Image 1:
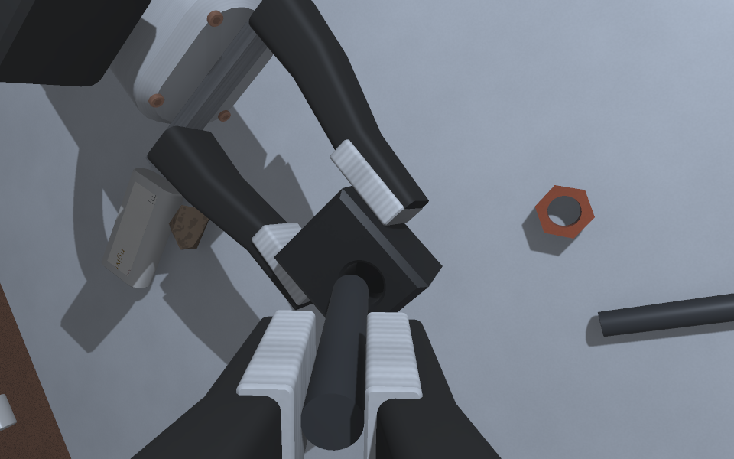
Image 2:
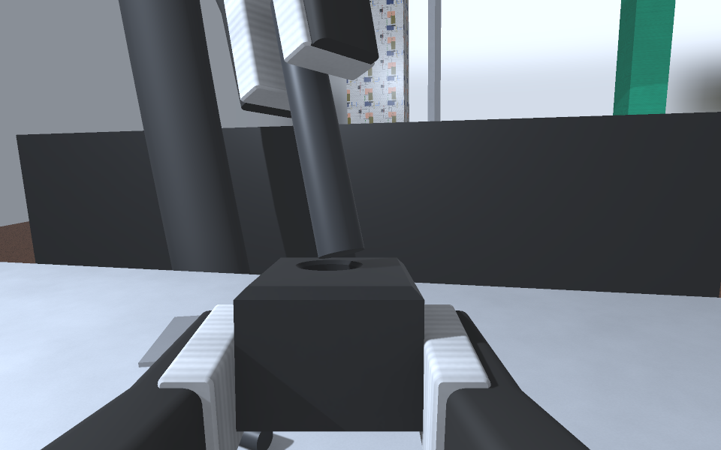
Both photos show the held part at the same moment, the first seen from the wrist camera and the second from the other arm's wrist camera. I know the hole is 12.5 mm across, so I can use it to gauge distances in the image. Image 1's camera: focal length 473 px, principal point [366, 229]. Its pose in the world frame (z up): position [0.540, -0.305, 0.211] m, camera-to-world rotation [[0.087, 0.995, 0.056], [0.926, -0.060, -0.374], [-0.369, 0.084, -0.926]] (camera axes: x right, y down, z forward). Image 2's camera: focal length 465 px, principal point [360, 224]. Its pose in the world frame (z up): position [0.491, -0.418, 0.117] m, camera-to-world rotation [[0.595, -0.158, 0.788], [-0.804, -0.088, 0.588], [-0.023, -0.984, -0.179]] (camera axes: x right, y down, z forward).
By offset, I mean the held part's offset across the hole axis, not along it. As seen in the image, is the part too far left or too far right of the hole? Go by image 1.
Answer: Too far left
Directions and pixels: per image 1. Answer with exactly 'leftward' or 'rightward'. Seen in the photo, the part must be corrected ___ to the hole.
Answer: rightward
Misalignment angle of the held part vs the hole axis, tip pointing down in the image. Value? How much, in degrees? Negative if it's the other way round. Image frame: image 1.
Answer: -2
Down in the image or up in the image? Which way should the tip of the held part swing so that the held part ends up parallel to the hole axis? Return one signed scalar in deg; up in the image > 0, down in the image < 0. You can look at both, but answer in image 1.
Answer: -2
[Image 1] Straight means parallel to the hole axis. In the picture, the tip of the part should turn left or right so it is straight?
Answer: right
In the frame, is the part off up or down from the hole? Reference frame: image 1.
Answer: down
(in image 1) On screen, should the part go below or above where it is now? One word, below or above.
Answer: above
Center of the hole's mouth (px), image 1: [361, 285]
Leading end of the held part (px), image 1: [350, 291]
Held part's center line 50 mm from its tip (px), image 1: [336, 391]
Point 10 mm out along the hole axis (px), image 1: [348, 296]
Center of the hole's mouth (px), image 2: [329, 264]
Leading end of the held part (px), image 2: [341, 253]
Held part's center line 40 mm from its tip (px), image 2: [306, 78]
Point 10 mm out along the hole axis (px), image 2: [329, 217]
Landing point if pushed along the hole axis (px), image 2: [341, 265]
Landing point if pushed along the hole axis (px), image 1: [353, 288]
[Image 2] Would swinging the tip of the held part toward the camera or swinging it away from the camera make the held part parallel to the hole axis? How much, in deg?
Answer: Away, 14 degrees
